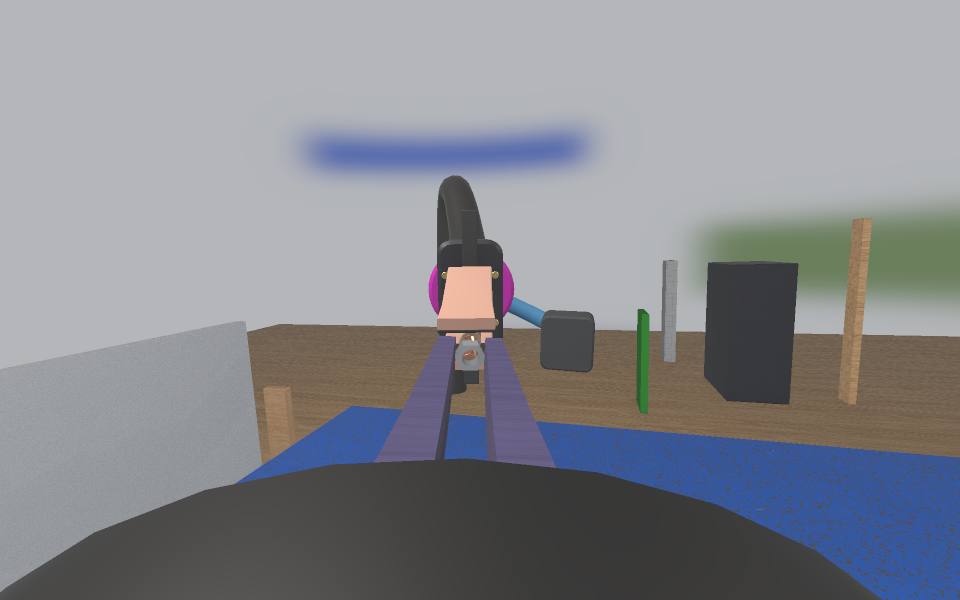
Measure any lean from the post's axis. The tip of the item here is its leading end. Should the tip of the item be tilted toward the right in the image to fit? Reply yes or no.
yes
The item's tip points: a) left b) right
a
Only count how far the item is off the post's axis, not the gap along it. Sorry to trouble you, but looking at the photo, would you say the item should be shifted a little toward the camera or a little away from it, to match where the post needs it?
away
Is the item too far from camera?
No
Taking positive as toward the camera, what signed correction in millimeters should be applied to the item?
-4.6 mm
